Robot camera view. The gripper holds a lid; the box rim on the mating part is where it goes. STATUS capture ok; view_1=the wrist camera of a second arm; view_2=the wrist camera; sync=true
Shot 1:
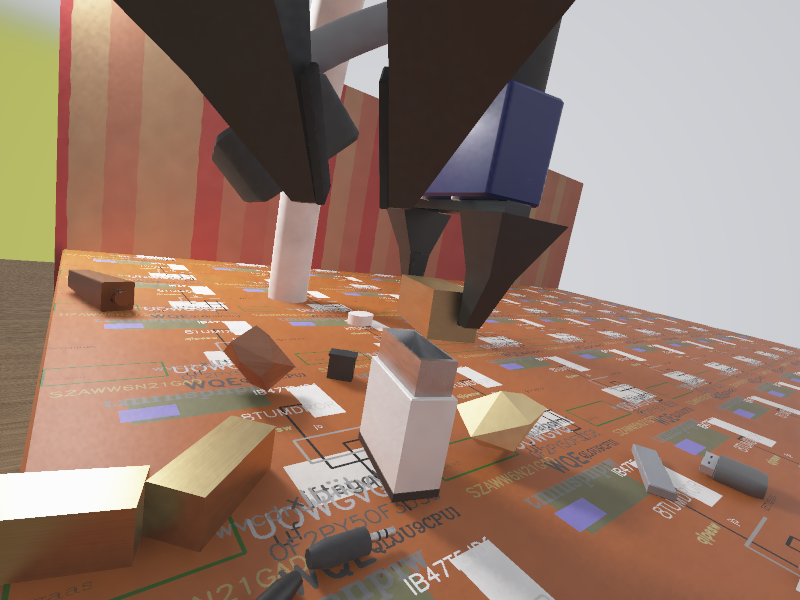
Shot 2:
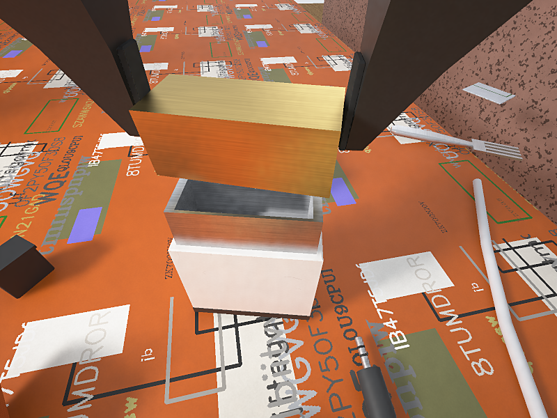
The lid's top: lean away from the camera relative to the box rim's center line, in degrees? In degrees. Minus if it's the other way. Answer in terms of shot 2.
-1.1

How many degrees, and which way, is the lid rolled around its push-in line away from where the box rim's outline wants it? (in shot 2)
8.0° clockwise.

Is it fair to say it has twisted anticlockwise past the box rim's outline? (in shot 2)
No

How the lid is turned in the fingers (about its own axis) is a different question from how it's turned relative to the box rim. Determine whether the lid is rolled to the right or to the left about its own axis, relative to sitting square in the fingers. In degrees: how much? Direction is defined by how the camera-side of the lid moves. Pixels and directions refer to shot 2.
7.9° left

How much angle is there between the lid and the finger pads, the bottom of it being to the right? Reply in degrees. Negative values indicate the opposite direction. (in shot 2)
2.5

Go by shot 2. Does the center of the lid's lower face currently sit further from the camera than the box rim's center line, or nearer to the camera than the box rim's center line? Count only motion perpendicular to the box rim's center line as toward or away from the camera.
further

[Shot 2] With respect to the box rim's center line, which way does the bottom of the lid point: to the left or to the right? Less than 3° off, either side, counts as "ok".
ok

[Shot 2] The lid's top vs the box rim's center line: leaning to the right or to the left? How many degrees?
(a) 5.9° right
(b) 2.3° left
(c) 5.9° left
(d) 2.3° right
b

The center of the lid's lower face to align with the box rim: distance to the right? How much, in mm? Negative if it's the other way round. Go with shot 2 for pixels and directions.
-1.6

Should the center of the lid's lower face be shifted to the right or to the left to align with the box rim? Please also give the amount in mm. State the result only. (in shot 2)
1.6 mm left

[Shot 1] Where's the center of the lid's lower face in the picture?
x=431, y=326

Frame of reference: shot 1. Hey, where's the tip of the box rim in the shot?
x=417, y=343

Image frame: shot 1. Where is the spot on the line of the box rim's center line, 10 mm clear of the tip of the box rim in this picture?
x=420, y=324

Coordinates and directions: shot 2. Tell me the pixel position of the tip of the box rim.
x=247, y=196

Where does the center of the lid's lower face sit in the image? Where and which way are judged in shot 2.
x=249, y=163

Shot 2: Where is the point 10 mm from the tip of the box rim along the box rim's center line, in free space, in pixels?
x=245, y=173

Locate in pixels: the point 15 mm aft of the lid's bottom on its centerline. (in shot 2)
x=245, y=124

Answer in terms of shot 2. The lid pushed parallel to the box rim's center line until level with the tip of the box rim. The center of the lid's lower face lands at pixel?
x=250, y=184

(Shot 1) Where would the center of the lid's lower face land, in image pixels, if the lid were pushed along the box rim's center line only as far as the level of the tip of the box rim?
x=428, y=343
